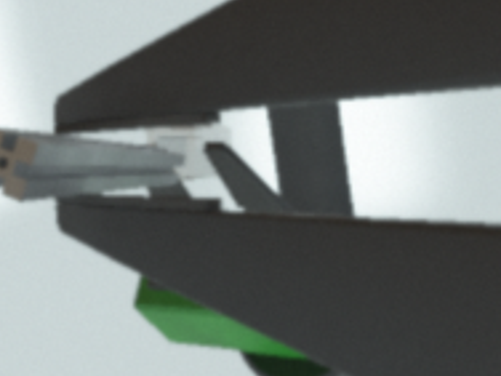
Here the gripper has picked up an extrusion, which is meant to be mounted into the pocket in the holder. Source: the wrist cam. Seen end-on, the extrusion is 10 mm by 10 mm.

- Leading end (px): (167, 165)
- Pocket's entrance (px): (170, 152)
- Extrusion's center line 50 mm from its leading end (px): (130, 164)
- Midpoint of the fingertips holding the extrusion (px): (61, 164)
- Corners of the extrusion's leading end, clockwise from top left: (158, 146), (186, 155), (176, 184), (149, 174)
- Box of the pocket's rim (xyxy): [155, 135, 186, 168]
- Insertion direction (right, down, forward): [0.50, -0.02, 0.87]
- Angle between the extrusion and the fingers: 56.1 degrees
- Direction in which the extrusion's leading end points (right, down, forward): [0.29, -0.01, 0.96]
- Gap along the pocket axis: 10.3 mm
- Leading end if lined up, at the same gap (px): (158, 152)
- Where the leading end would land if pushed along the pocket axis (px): (179, 164)
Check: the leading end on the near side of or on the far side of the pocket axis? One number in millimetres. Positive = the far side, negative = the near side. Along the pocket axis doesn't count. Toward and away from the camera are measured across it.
-3.4
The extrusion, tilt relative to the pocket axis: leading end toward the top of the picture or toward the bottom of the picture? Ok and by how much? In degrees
Down, 0.8 degrees
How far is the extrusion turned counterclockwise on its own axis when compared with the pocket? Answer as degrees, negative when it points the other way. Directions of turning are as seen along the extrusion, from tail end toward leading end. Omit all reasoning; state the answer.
-19.7
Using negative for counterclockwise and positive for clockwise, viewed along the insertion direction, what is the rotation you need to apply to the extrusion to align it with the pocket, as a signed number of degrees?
-19.7°
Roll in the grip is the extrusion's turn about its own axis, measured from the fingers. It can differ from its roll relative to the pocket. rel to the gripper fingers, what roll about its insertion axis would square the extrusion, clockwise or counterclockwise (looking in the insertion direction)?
counterclockwise
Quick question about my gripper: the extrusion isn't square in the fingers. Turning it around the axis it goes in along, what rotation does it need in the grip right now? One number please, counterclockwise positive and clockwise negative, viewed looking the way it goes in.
19.8°
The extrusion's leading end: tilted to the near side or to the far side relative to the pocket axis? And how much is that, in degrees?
Far side, 13.2 degrees
